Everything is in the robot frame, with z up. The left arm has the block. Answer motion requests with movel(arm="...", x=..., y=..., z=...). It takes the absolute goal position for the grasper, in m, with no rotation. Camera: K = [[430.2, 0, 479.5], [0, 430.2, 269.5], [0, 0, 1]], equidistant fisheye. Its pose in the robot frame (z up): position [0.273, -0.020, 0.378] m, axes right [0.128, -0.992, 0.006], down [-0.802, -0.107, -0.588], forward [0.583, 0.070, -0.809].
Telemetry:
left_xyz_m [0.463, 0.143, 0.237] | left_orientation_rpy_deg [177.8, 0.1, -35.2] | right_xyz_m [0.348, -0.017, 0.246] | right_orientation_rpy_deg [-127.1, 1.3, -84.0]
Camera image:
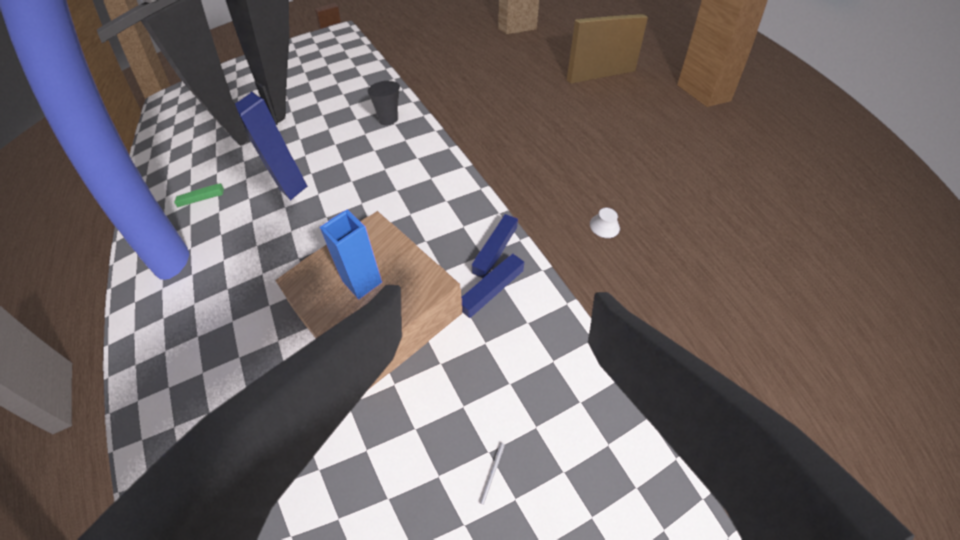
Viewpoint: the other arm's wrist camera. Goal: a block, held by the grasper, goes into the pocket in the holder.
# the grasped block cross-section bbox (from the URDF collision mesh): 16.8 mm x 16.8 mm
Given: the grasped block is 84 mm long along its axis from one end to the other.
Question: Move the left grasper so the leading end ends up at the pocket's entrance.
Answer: movel(arm="left", x=0.468, y=0.117, z=0.193)
